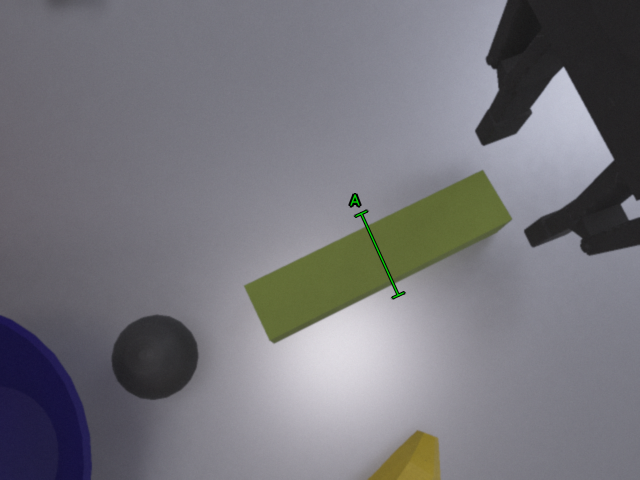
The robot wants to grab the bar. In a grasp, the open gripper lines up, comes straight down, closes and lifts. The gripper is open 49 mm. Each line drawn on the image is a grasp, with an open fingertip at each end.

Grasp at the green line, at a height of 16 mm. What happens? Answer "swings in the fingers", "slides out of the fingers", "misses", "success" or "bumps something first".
success
